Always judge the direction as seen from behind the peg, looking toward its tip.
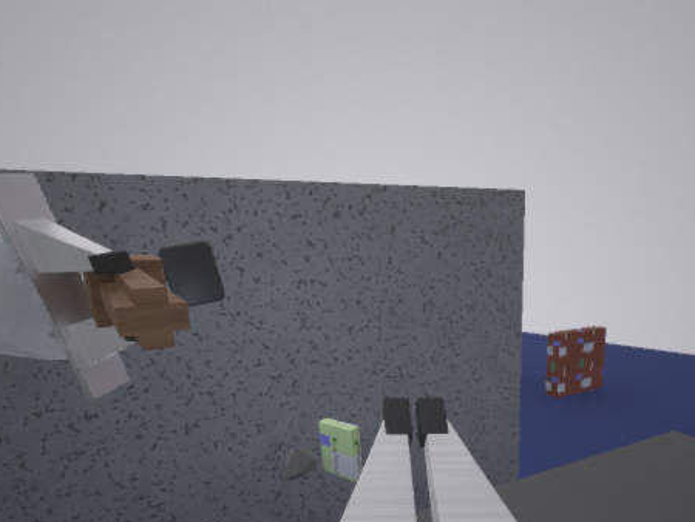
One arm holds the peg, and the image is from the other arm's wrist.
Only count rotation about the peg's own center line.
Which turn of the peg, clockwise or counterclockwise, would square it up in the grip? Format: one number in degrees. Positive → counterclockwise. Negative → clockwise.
-10
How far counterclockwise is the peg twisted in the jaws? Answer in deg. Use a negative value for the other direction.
10
